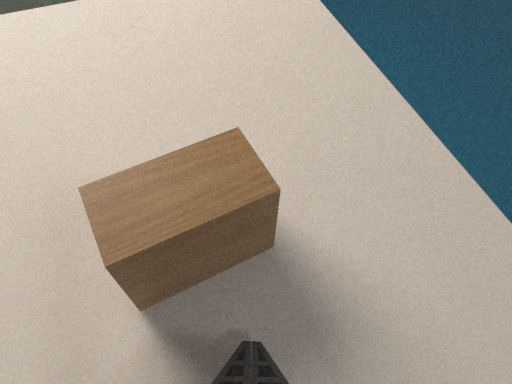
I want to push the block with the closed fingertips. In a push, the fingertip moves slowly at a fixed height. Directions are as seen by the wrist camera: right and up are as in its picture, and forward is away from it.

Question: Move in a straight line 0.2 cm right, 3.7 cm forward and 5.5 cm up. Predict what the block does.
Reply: It slides, and turns counterclockwise by about 25° (seen from above).
